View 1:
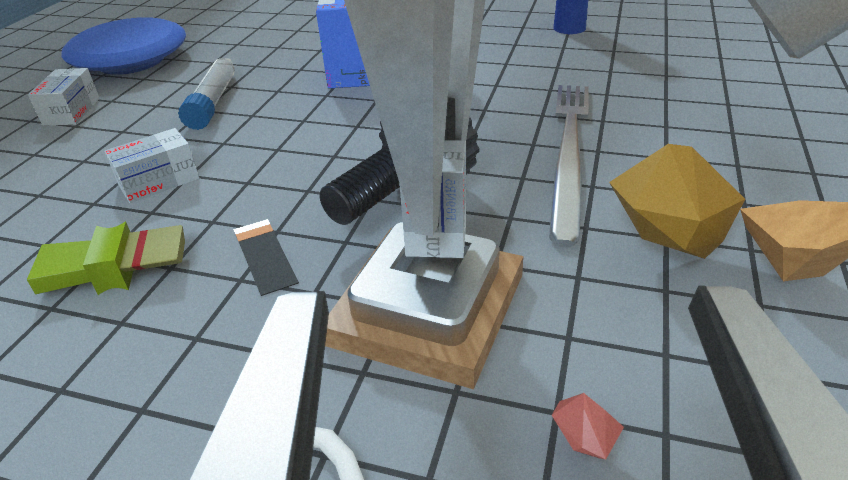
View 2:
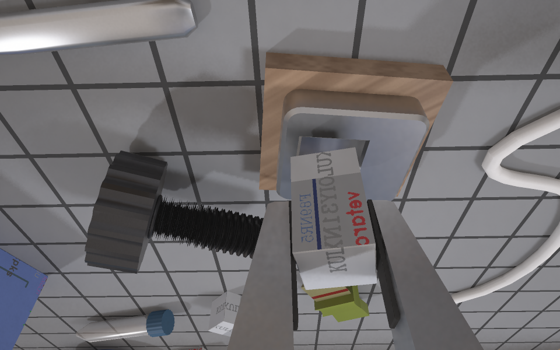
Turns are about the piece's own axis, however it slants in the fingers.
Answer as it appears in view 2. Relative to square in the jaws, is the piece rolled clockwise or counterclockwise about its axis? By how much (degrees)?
Counterclockwise, 11°
